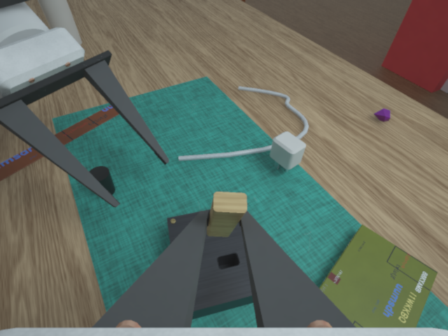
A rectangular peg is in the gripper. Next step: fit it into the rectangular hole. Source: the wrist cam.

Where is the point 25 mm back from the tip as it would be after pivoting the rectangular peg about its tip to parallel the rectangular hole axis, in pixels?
(218,210)
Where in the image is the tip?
(218,229)
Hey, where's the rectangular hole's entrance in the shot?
(228,260)
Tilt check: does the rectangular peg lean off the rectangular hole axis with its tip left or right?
Left
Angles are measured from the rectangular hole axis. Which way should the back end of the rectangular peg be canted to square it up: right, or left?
It should be canted left.
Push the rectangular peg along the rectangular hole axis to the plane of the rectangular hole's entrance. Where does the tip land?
(217,258)
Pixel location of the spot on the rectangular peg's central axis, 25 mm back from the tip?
(221,222)
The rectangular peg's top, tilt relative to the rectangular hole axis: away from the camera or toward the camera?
Toward
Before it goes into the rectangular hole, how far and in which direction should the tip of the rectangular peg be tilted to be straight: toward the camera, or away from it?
19° toward the camera
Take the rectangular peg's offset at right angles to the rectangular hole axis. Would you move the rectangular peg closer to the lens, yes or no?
Yes
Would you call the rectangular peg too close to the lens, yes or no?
No
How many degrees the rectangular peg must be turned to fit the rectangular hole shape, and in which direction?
15° counterclockwise
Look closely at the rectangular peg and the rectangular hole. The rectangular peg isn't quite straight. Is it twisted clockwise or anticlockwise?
clockwise
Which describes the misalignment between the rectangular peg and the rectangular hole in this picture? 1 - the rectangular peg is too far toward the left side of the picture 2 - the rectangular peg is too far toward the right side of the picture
1
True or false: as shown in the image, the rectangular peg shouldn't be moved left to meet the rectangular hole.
True
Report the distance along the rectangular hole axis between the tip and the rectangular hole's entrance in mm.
49.7 mm
